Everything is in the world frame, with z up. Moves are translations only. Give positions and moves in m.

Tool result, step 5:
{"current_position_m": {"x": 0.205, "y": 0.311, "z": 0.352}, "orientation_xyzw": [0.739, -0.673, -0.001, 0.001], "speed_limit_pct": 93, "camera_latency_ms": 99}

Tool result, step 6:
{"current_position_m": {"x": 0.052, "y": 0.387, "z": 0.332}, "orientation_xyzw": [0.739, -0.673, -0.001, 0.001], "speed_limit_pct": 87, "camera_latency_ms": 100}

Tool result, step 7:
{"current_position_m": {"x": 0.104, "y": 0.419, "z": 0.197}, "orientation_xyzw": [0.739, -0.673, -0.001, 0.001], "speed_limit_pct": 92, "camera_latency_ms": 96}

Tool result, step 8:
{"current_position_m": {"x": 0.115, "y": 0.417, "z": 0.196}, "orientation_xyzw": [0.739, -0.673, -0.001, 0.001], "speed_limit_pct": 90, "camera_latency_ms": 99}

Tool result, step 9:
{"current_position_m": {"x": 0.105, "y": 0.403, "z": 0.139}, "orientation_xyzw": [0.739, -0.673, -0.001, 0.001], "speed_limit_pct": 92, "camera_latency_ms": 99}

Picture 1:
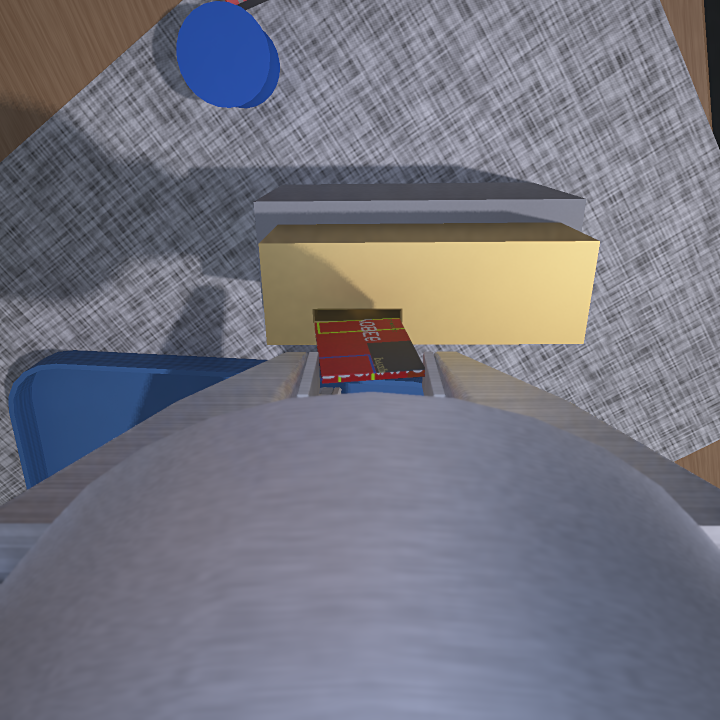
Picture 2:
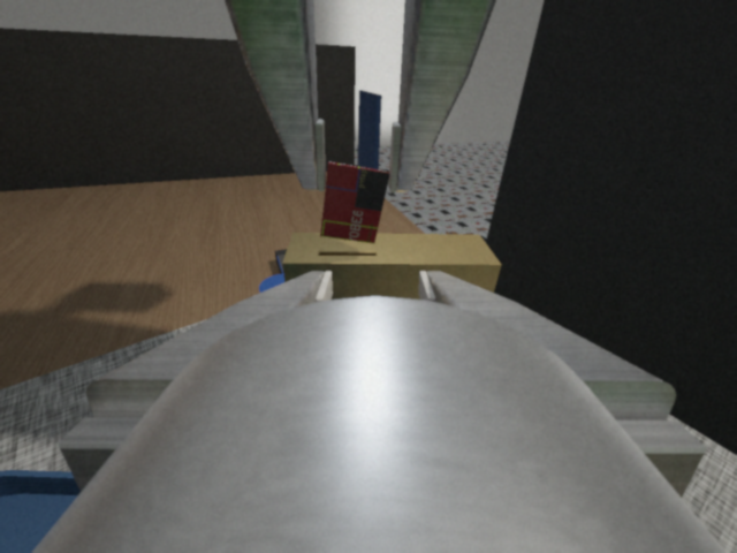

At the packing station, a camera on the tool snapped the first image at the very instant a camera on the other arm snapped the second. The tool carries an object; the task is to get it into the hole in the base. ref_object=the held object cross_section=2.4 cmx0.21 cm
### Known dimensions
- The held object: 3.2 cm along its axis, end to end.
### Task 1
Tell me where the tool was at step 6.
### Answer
{"x": 0.052, "y": 0.387, "z": 0.332}

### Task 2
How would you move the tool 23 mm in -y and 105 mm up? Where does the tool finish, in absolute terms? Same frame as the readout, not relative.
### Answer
{"x": 0.105, "y": 0.380, "z": 0.244}
